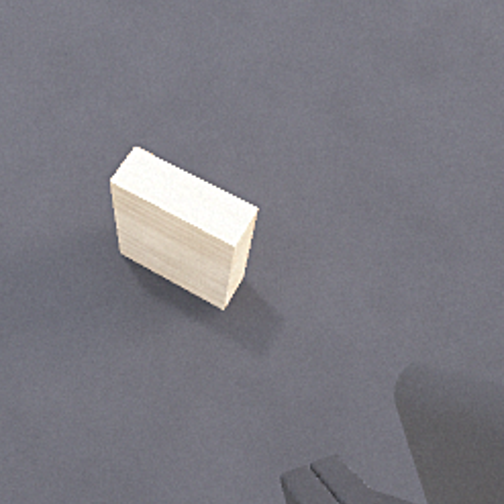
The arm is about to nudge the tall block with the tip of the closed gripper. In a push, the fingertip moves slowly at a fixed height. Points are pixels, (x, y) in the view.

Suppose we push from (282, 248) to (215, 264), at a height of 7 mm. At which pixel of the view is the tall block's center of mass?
(182, 233)

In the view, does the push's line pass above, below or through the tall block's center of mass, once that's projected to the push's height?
Below it

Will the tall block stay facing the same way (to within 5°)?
No
